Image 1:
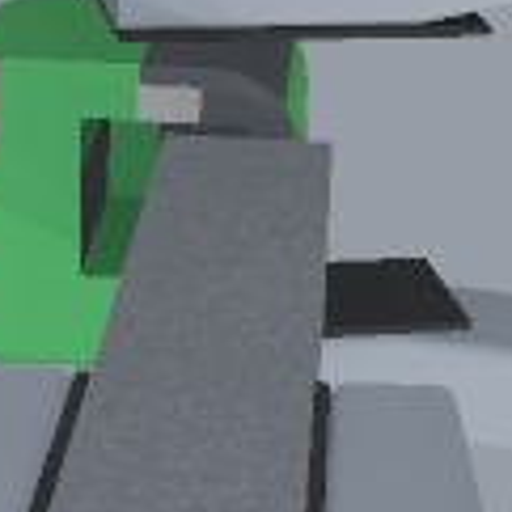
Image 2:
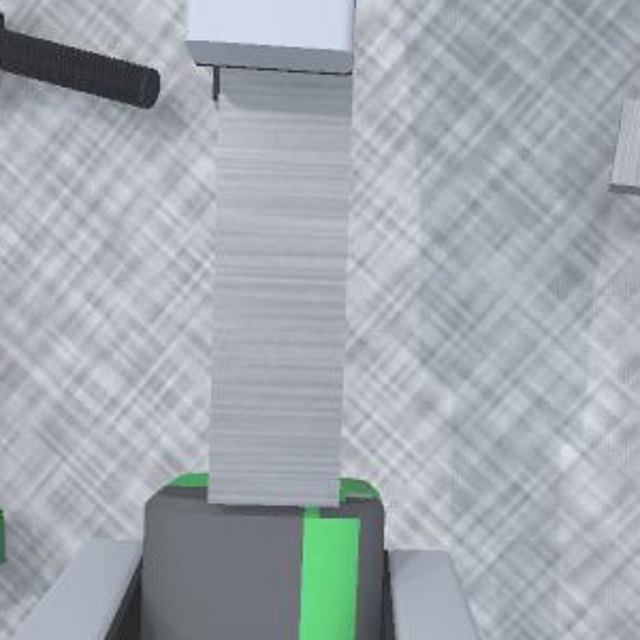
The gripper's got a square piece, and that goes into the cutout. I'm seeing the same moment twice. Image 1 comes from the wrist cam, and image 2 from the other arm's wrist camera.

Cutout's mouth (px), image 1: (164,201)
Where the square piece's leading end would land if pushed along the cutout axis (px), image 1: (246,215)

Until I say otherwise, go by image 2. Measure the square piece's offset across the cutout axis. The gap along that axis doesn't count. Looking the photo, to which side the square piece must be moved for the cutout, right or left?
Right
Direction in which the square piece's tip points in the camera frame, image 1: [-0.01, -0.30, 0.95]
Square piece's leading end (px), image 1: (246,216)

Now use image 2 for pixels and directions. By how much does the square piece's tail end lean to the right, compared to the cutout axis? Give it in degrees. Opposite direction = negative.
0
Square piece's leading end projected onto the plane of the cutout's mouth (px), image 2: (277,499)
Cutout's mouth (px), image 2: (287,492)

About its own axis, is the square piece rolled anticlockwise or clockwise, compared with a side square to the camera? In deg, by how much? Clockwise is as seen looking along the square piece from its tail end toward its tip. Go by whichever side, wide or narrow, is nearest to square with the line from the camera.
3 degrees clockwise
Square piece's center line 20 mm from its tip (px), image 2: (282,324)
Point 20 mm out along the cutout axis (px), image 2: (293,329)
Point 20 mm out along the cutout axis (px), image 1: (139,291)
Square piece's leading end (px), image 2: (277,497)

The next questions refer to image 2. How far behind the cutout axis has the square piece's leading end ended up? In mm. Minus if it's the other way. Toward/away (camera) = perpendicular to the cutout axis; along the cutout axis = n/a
-7.1

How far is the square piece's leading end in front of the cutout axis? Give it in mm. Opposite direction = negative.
7.1
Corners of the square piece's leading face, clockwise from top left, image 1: (165,133), (332,142), (325,296), (161,288)

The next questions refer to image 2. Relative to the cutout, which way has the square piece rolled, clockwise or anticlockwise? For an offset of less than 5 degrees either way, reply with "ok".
ok

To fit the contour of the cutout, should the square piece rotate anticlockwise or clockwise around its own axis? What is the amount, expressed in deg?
0 degrees
